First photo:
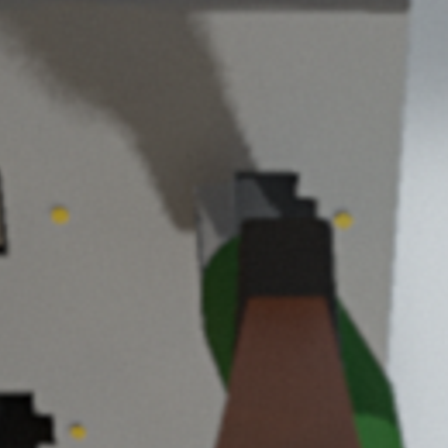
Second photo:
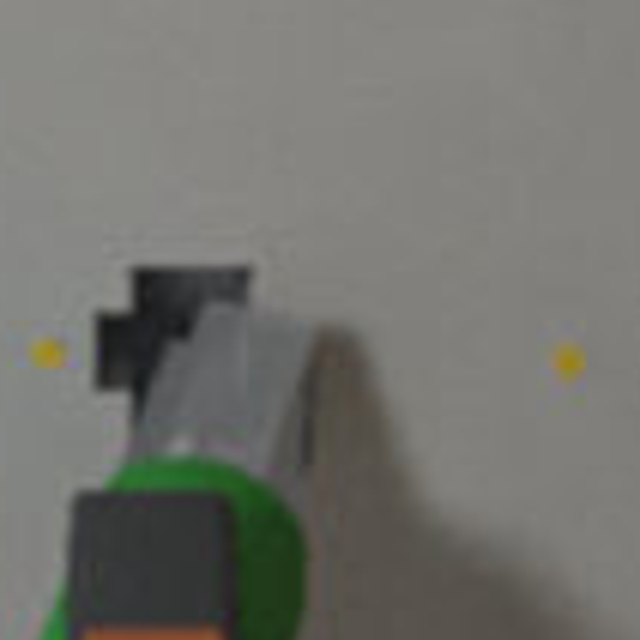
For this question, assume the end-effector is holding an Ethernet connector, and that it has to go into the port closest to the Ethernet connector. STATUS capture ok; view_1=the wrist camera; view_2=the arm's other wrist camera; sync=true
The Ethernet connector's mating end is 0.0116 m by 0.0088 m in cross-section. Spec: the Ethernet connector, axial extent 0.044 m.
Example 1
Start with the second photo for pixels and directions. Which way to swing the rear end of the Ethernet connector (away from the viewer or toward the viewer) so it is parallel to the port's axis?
Toward

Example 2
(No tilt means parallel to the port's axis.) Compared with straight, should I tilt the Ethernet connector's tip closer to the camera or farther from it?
Farther from the camera.

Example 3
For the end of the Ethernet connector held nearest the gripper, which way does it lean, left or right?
left

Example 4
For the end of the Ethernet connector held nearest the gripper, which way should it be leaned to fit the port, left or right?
right
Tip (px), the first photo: (225, 230)
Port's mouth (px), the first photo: (265, 218)
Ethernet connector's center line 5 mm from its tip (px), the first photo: (235, 250)
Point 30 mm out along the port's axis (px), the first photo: (261, 407)
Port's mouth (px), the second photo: (188, 353)
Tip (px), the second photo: (262, 382)
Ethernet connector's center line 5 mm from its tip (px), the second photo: (243, 435)
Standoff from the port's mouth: 2.8 mm
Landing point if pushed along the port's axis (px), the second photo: (259, 358)
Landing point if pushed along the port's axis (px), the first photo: (226, 215)

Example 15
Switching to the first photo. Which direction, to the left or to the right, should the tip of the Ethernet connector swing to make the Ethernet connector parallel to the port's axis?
Right

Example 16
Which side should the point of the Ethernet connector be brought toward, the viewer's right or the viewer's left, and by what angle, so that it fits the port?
The viewer's right, 14°

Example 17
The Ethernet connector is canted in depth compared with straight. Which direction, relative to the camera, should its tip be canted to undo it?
Toward the camera

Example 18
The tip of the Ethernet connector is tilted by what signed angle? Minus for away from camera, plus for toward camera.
-9°
